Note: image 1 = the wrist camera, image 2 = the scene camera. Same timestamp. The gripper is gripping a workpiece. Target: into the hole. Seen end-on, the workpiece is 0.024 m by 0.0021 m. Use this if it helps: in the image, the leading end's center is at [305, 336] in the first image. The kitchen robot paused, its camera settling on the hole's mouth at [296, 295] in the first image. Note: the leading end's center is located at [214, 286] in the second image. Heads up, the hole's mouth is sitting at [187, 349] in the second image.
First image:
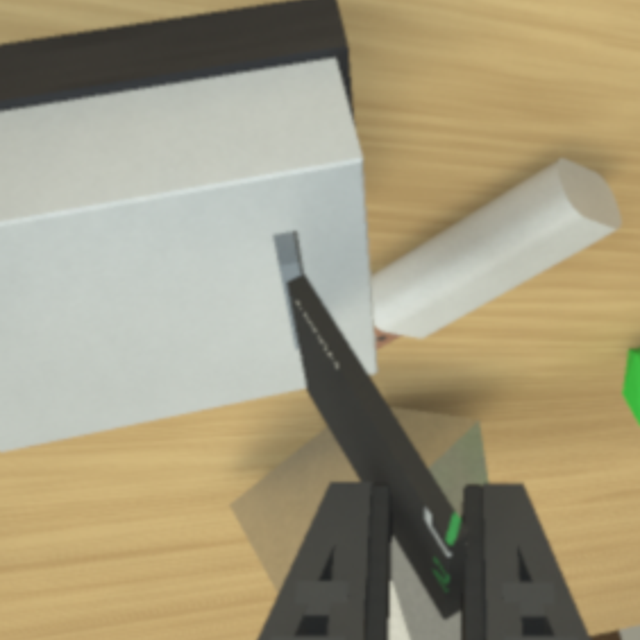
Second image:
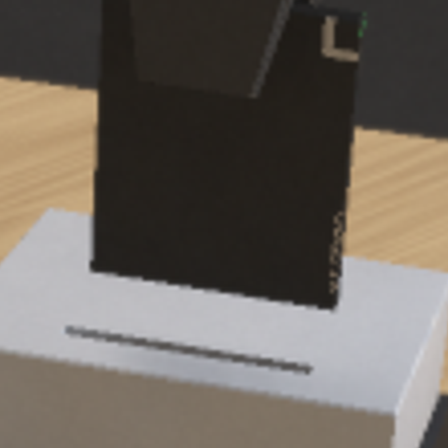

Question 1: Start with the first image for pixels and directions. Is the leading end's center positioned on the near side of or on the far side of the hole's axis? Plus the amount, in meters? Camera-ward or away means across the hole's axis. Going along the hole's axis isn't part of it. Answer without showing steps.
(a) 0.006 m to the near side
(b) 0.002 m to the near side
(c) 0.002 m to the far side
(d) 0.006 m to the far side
b
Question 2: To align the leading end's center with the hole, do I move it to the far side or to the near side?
far side
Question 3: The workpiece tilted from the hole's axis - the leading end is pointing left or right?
left
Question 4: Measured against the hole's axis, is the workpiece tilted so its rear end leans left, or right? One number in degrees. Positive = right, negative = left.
16.7
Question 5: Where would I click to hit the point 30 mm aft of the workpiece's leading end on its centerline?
[445, 564]
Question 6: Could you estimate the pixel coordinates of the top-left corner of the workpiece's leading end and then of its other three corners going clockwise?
[285, 281], [304, 272], [322, 383], [306, 391]
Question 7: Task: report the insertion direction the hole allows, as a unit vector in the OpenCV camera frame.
[-0.25, -0.83, 0.49]
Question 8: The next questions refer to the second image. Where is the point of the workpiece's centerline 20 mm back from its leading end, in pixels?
[226, 109]
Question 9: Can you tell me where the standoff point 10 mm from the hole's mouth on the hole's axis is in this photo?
[199, 252]
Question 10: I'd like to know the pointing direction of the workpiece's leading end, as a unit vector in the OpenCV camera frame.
[-0.11, 0.82, 0.56]
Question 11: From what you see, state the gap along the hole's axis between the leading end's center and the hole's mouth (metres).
0.007 m
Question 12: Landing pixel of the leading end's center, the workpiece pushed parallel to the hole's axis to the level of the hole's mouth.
[206, 353]
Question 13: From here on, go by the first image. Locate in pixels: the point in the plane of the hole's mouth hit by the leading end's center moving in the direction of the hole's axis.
[294, 286]
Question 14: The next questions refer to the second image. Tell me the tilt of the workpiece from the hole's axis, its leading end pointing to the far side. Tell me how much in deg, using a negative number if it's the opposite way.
16.5
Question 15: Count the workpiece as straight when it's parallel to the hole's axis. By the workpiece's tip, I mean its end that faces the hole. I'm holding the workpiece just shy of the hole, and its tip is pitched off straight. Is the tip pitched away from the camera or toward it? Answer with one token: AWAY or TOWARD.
AWAY
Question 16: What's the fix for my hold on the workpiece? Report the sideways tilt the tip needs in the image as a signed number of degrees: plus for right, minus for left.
-2.4°
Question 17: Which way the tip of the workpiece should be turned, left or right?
It should be turned to the left.
